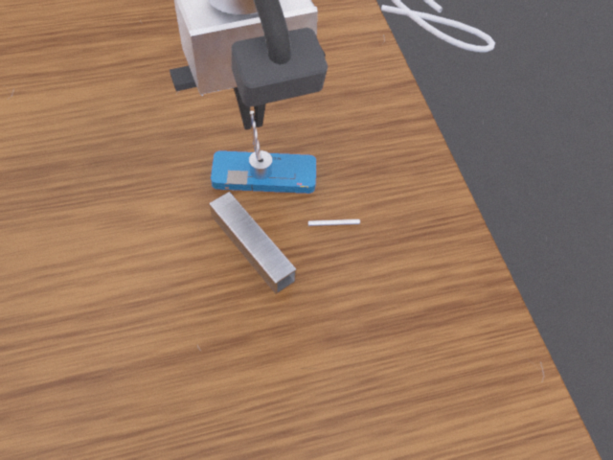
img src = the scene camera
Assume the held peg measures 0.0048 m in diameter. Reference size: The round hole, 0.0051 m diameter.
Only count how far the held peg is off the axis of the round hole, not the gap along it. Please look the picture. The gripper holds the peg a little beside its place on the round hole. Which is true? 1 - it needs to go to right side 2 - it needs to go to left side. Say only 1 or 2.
1
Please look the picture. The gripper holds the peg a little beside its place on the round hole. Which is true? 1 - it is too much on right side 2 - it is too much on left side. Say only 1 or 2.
2
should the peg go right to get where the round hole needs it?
yes
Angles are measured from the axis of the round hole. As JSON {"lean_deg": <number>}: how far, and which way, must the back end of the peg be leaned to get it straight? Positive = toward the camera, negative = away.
{"lean_deg": 20.8}
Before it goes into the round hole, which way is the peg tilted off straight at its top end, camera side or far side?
Far side
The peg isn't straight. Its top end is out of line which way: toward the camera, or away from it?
away
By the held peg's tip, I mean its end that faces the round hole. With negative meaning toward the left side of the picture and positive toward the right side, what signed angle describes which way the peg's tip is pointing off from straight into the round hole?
+7.0°
